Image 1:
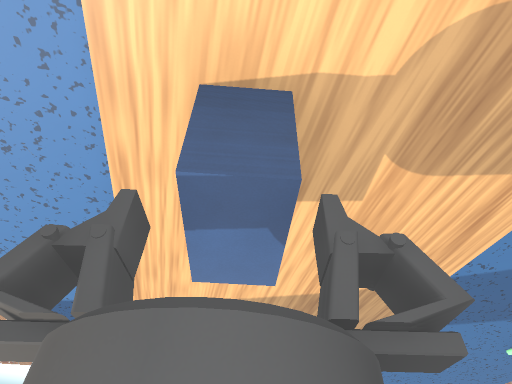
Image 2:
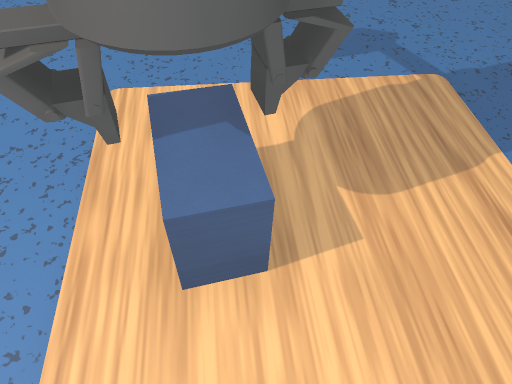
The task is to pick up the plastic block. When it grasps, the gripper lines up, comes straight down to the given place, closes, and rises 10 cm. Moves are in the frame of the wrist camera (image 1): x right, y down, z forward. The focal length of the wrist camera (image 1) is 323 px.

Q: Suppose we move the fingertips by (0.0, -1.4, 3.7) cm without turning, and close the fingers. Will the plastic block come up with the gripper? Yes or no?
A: Yes

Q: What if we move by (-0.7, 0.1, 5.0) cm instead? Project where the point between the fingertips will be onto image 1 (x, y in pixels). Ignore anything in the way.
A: (225, 207)

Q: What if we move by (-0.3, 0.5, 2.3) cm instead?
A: (228, 220)

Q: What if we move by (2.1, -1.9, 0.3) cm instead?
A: (284, 162)

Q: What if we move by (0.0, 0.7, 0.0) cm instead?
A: (231, 229)
